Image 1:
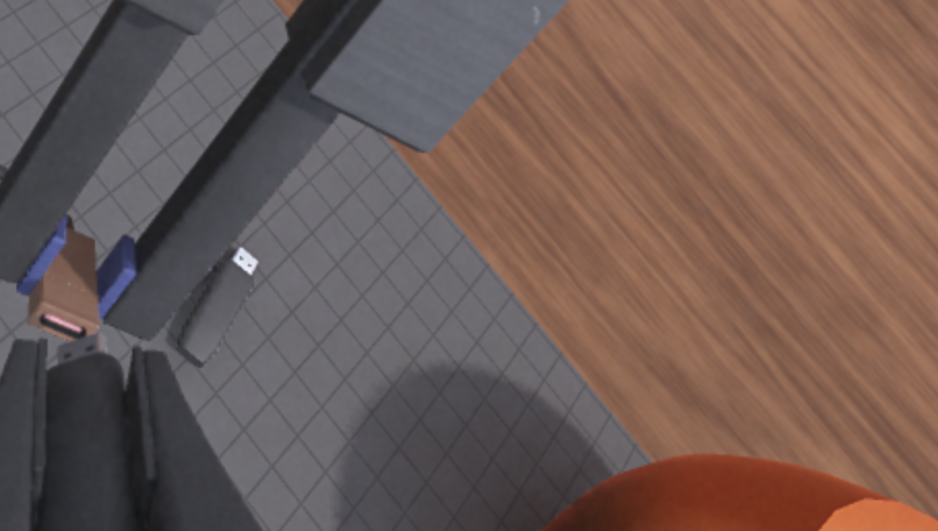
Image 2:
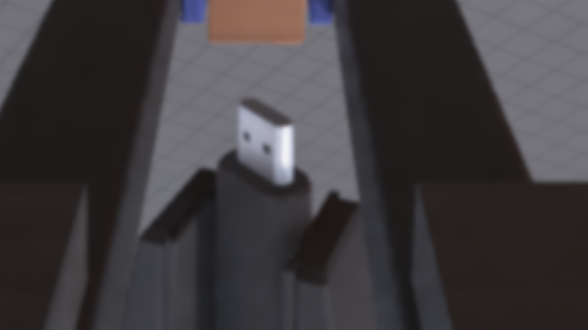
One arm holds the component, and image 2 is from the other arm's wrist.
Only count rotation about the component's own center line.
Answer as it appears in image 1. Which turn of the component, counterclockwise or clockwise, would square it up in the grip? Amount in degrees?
Clockwise, 28°
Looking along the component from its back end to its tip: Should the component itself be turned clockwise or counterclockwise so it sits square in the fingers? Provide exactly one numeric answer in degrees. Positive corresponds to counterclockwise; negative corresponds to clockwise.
-28
